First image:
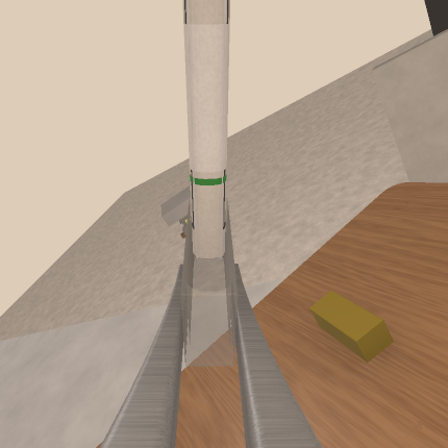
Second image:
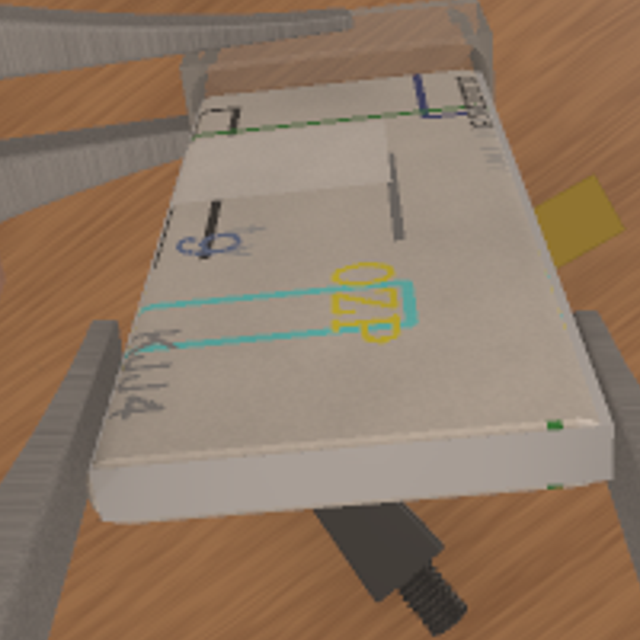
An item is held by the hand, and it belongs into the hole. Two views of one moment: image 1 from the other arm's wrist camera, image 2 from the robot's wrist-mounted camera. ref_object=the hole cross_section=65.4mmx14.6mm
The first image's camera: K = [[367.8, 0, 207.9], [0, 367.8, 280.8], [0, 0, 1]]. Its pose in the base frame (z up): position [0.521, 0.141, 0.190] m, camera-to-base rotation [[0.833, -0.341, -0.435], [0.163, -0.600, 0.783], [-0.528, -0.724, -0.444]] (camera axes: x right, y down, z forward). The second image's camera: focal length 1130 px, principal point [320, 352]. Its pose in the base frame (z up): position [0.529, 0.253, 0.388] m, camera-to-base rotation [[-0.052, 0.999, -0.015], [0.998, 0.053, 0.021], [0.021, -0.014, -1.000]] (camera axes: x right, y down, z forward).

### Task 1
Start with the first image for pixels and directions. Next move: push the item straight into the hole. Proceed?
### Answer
Yes. It's lined up and straight, so slide it straight in.
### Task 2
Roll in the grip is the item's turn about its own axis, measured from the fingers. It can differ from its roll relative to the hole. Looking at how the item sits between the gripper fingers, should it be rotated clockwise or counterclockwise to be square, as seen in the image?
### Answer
Clockwise
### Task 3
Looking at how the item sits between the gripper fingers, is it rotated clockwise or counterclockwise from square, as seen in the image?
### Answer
Counterclockwise
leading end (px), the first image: [208, 212]
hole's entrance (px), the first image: [208, 236]
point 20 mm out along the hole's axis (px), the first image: [208, 185]
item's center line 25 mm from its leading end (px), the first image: [207, 141]
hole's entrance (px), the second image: [338, 89]
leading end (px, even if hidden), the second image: [339, 104]
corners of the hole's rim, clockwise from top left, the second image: [186, 73], [485, 40], [488, 106], [198, 136]
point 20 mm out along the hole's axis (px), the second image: [339, 120]
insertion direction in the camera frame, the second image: [0.01, -0.52, 0.86]
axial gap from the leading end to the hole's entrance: 10 mm
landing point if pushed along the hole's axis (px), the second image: [339, 89]
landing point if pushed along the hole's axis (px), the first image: [208, 236]
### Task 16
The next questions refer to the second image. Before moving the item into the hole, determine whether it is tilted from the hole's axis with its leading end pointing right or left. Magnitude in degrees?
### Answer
0 deg
